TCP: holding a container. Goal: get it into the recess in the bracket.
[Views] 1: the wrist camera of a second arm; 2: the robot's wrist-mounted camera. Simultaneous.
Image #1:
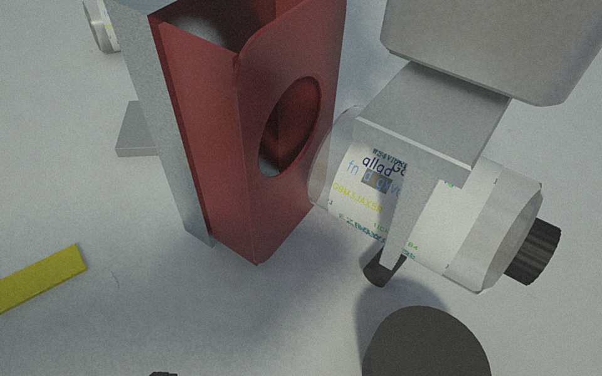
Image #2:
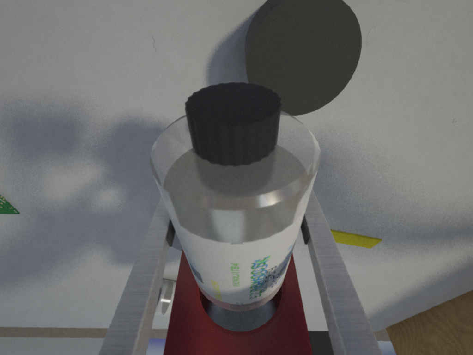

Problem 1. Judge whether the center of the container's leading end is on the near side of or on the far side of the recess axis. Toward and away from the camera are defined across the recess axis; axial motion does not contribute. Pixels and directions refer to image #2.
Far side
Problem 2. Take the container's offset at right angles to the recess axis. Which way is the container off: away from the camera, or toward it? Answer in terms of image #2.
away
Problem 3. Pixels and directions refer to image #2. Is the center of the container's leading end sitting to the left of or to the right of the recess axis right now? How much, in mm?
0 mm
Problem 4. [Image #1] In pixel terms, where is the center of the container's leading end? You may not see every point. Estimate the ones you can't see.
[334, 153]
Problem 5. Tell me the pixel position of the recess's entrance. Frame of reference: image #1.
[293, 129]
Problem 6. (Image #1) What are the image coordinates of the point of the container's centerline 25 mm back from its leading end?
[382, 177]
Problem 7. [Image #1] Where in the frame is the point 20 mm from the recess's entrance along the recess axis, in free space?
[328, 146]
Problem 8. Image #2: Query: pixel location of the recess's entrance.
[240, 281]
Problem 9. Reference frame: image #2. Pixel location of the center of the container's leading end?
[239, 260]
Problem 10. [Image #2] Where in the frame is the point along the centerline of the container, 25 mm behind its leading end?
[238, 237]
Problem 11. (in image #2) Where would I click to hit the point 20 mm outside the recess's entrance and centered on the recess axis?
[239, 267]
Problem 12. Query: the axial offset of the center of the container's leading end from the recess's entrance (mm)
24
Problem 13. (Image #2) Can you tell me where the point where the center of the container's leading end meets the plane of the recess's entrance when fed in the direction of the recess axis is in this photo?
[240, 277]
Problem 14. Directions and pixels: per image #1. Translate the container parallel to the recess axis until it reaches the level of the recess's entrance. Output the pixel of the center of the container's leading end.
[293, 133]
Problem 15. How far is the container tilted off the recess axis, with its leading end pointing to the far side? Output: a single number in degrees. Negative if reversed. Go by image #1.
0
